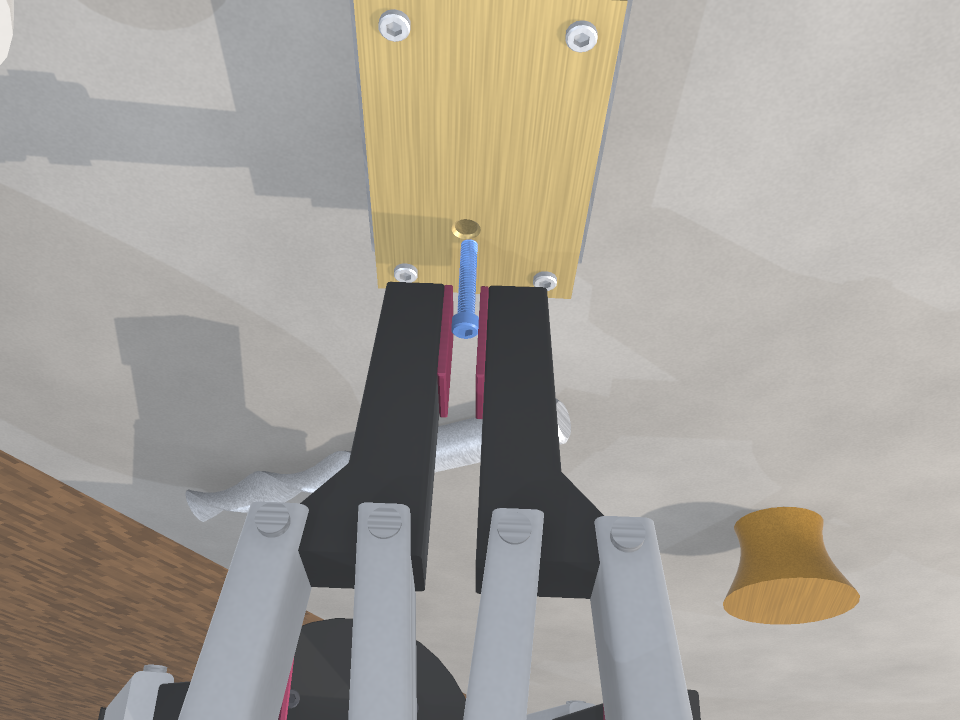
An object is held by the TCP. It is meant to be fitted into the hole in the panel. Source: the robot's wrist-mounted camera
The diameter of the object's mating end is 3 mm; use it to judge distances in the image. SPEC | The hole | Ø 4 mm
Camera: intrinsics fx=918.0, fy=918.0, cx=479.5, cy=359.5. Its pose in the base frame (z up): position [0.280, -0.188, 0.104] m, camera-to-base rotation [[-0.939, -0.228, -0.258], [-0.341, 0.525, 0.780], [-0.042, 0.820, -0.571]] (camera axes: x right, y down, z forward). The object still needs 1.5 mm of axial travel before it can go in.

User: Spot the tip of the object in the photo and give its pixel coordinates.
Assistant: [469, 244]
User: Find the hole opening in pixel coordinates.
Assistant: [466, 229]
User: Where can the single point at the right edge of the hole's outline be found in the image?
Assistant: [477, 230]
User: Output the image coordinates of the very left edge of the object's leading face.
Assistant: [460, 243]
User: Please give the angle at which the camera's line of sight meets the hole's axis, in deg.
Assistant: 47.2
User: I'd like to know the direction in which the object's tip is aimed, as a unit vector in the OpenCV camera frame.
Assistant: [0.03, -0.85, 0.53]
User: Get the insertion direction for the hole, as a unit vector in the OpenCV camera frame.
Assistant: [0.04, -0.82, 0.57]
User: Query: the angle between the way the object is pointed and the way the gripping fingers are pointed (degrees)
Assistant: 4.3
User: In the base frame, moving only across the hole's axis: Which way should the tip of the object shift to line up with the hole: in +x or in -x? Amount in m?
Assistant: 0.001 m +x
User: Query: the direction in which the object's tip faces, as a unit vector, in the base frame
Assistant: [0.03, -0.04, -1.00]
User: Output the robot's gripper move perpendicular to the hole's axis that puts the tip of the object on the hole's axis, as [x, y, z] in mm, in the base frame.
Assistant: [1.3, -1.9, 0.0]
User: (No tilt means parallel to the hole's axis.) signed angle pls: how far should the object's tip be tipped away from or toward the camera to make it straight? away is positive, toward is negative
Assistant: +2.6°
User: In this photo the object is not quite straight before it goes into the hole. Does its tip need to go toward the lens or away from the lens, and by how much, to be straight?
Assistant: Away from the lens, 2.6°
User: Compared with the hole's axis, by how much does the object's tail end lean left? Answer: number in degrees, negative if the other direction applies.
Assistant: -0.9
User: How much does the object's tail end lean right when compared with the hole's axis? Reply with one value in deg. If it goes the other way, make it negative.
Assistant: 0.9
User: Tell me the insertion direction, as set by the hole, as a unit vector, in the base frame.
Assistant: [0.00, 0.00, -1.00]
